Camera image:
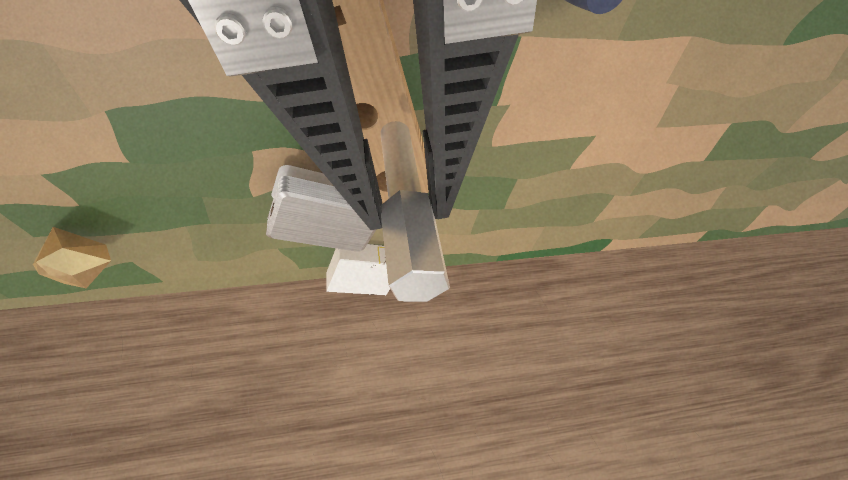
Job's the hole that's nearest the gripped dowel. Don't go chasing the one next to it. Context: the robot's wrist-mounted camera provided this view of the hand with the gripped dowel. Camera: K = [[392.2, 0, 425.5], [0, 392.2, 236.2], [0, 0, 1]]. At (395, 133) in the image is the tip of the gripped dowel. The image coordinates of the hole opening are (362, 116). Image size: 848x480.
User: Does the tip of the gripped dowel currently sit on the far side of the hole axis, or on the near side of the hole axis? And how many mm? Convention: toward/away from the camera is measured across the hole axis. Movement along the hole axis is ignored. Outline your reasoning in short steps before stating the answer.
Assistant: Tip at (395, 133), hole at (362, 116)
Gap along the axis ≈ 14.4 mm
Pushed straight in, it lands at (391, 111)
Its miss has a component of 2.2 px to the near side
Scale that way ≈ 2.04 px/mm
Offset = 2.2 / 2.04 = 1.1 mm
Answer: 1.1 mm to the near side
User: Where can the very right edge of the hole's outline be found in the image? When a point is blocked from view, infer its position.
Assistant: (378, 115)
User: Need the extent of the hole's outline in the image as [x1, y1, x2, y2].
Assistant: [347, 103, 378, 129]
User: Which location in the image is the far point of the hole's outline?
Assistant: (365, 129)
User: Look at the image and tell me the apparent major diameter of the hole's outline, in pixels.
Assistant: 31
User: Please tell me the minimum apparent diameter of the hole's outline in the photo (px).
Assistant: 26
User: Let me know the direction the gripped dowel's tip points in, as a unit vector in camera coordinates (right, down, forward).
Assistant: [-0.15, -0.78, 0.61]
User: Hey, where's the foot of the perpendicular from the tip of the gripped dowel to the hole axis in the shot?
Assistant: (365, 139)
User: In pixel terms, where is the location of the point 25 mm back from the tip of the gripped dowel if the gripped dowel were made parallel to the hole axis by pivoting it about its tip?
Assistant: (402, 178)
